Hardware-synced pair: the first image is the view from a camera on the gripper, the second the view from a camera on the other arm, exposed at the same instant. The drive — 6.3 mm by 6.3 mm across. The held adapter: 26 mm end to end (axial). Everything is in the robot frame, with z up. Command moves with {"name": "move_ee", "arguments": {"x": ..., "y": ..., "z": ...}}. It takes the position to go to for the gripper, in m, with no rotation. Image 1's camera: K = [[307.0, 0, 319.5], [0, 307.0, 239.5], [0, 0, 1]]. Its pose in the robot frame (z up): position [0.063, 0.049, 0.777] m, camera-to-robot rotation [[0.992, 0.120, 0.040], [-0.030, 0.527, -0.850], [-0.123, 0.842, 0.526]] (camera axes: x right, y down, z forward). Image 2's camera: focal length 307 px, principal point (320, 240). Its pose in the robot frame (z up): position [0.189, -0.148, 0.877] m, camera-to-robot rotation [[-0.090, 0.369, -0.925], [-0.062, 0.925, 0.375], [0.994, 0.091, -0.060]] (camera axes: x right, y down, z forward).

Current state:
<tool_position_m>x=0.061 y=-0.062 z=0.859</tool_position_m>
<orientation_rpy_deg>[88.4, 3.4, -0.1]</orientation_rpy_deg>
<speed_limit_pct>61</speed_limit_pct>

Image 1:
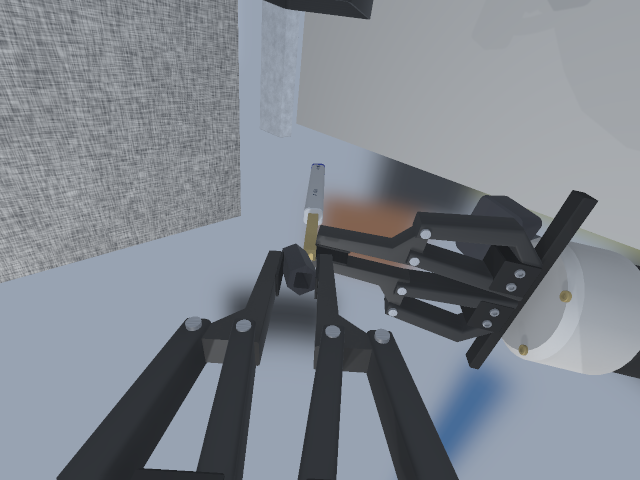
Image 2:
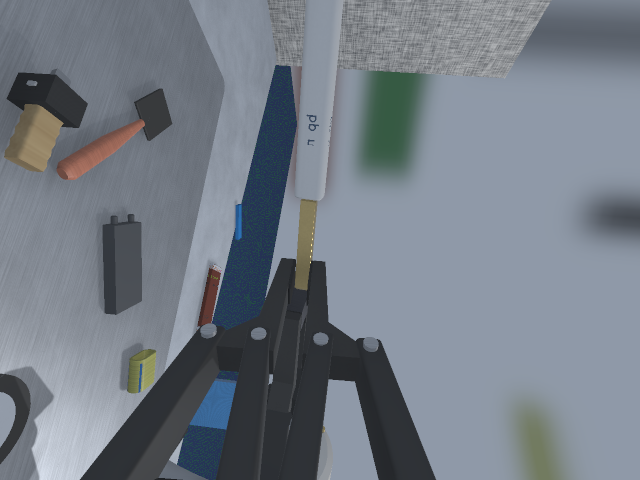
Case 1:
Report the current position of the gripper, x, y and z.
x=0.061 y=-0.062 z=0.859
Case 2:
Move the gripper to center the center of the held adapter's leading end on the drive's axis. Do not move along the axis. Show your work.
Now at x=0.061 y=-0.062 z=0.859
Move by x=0.008 y=0.000 z=0.001
x: 0.061 + 0.008 = 0.069
y: -0.062 + 0.000 = -0.062
z: 0.859 + 0.001 = 0.860
Answer: {"name": "move_ee", "arguments": {"x": 0.069, "y": -0.062, "z": 0.860}}
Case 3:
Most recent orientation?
[88.4, 3.4, -0.1]
